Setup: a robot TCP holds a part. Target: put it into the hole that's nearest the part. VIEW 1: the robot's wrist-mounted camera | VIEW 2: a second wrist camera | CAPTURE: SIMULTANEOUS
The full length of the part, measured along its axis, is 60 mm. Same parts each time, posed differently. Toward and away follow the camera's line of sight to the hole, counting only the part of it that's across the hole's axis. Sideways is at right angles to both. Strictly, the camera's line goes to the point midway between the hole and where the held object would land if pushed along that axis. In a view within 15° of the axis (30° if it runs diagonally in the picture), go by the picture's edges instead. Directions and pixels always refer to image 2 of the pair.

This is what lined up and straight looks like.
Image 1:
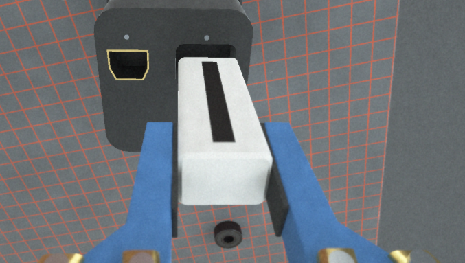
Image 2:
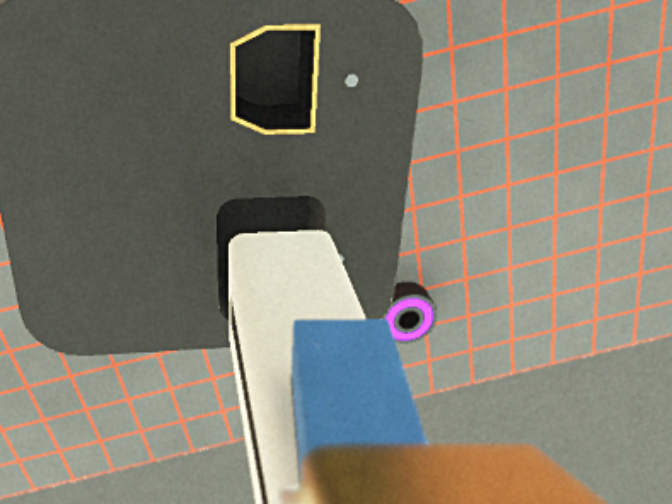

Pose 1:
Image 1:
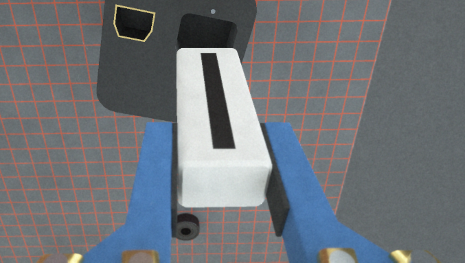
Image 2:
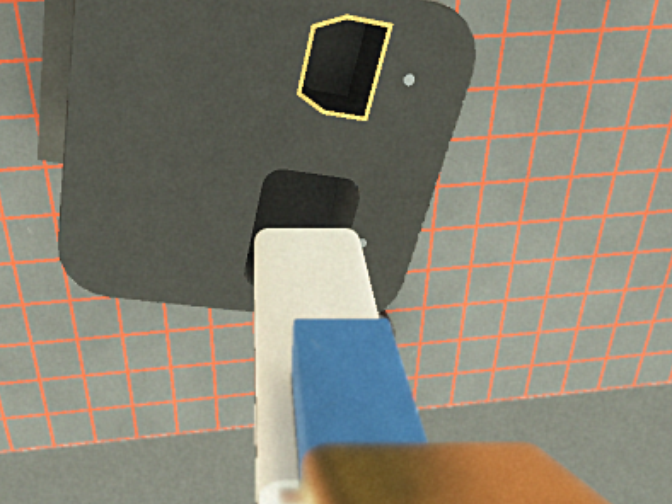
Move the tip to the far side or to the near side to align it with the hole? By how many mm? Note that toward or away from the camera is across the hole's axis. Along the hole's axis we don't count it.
Far side, 2.2 mm

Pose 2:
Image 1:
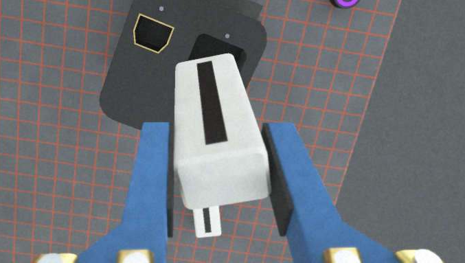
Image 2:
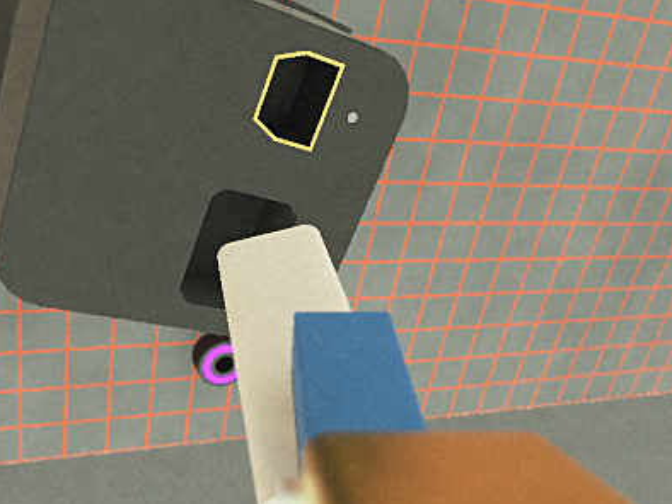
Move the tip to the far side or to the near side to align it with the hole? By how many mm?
Far side, 5.8 mm
